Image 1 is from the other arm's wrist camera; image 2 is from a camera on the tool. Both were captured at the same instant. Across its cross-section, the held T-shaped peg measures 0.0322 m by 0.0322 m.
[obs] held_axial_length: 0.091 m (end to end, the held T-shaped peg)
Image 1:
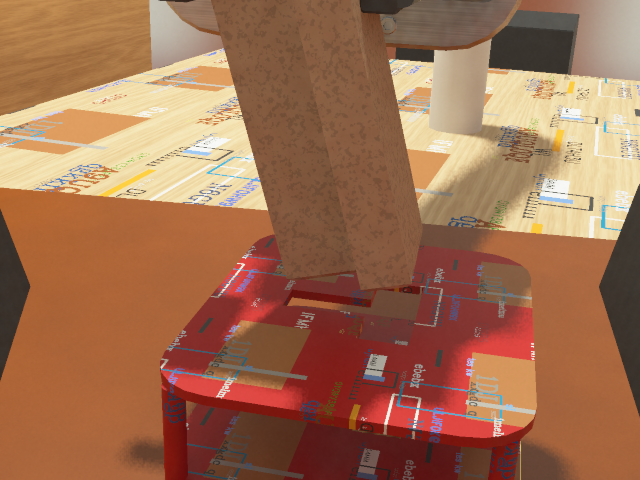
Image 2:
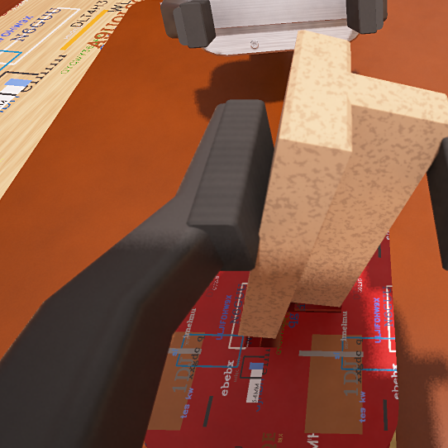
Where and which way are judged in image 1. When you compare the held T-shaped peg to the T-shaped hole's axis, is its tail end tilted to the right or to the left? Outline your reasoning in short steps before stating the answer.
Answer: Tip at (353, 267)
50 mm back along its center line: (306, 67)
If it were straight, that would be at (365, 61)
The difference has a component of 59.2 px to the left
At about 4.47 px/mm, that's 59.2 / 4.47 = 13.2 mm
Its tail end leans asin(13.2 / 50) = 15° that way, so its tip points to the right
Final answer: Left
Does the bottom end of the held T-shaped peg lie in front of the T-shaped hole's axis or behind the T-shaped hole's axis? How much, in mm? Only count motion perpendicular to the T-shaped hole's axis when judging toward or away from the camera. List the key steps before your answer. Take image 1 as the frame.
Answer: Image 1: tip at (353, 267), T-shaped hole at (351, 305)
Image 2: tip at (294, 290), T-shaped hole at (297, 298)
Let g be the gap along the axis, d the offset away from image 1's camera, and s the offset to the right in image 1
s ≈ 0.1 mm
In image 1 it looks 9.4 mm out along the axis: 0.9 g + 0.44 d = 9.4
In image 2 it looks 2.7 mm out along the axis: 0.36 g - 0.91 d + 0.19 s = 2.7
Solving: g = 10.0 mm, d = 1.0 mm
Final answer: Behind, 1.0 mm
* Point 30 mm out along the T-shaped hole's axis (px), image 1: (357, 191)
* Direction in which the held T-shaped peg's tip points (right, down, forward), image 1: [0.23, 0.91, 0.34]
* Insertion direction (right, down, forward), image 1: [-0.04, 0.93, 0.37]
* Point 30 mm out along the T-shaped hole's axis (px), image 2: (287, 262)
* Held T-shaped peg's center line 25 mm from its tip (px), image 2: (308, 256)
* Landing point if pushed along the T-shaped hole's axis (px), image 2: (297, 301)
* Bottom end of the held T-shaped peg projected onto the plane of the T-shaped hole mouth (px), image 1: (351, 303)
